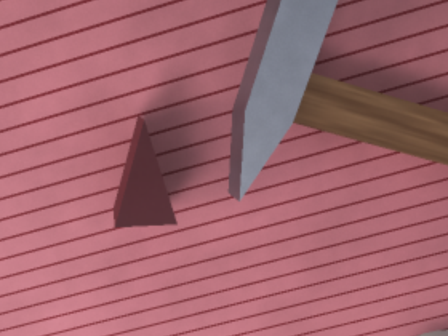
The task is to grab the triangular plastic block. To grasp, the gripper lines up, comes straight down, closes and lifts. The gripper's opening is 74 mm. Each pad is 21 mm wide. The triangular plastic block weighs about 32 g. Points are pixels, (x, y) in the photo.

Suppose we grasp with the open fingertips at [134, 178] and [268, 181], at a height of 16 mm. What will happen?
A finger hits the triangular plastic block on the way in.
